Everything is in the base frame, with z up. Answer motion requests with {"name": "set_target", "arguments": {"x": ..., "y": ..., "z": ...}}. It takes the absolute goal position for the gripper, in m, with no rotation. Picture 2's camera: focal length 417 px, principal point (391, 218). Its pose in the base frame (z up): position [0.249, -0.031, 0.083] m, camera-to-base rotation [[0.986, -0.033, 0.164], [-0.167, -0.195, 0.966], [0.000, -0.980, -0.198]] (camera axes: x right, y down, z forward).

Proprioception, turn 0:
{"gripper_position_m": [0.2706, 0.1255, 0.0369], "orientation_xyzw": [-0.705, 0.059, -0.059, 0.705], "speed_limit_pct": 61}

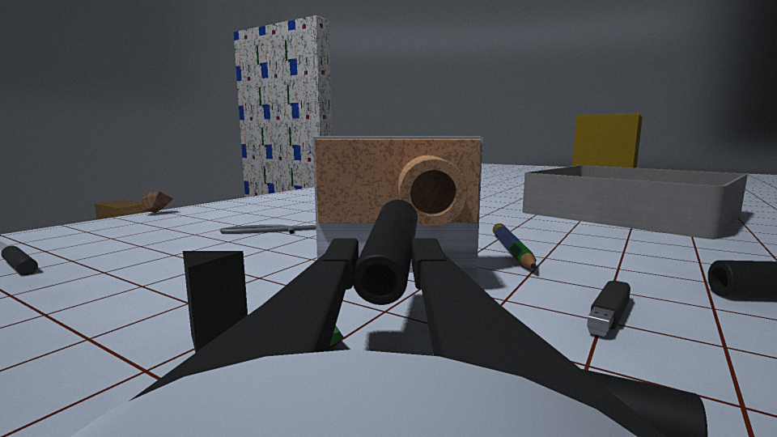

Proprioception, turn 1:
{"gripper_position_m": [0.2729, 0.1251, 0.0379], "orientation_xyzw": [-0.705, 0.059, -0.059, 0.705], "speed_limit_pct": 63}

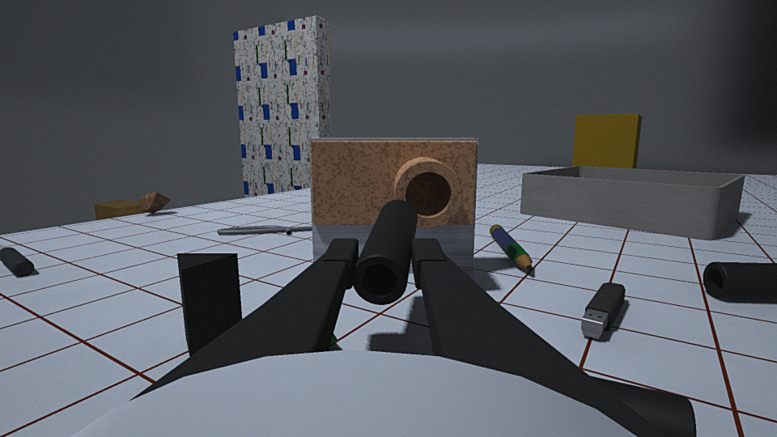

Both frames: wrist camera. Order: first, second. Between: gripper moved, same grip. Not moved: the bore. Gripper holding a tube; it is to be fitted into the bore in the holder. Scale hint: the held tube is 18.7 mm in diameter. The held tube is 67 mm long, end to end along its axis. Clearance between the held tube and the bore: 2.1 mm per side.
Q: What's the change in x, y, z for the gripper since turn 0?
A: [0.0023, -0.0004, 0.0010]

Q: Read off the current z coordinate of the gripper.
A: 0.0379
